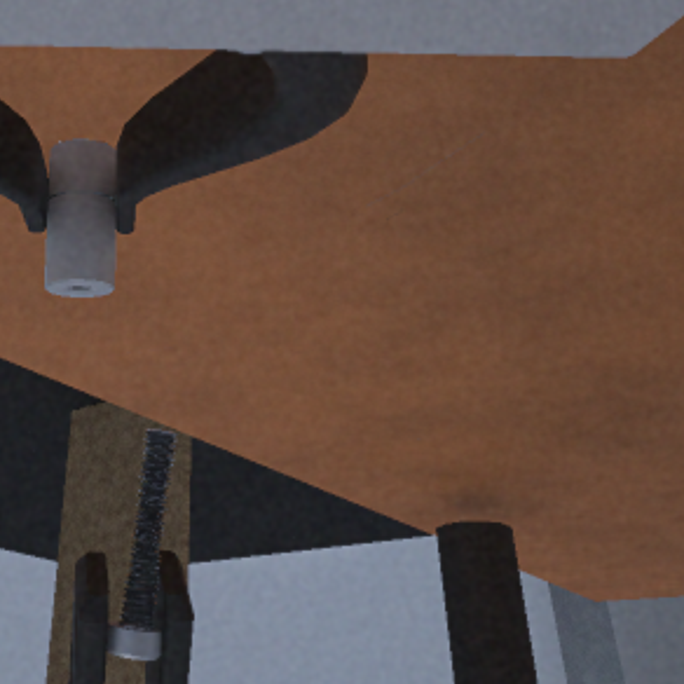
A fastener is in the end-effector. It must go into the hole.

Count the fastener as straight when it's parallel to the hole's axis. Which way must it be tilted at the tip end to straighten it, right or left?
left
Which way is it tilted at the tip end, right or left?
right
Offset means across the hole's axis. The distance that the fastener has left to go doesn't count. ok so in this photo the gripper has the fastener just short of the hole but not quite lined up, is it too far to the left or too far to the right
too far to the right
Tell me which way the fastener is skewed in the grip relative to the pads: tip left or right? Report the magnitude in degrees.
right, 7.9°
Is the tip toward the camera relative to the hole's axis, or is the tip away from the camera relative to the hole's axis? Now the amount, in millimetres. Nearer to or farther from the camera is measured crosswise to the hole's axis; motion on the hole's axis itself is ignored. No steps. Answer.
toward, 42.9 mm
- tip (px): (161, 430)
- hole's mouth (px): (79, 289)
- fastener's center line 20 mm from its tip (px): (137, 613)
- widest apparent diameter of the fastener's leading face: 32 px
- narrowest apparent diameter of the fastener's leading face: 3 px
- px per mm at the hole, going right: 5.7
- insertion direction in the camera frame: [0.00, -0.95, 0.31]
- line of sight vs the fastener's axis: 84.9°
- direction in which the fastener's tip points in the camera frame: [0.14, -0.94, 0.33]
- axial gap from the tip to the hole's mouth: 27.3 mm
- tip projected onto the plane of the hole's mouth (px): (161, 214)
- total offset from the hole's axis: 44.5 mm
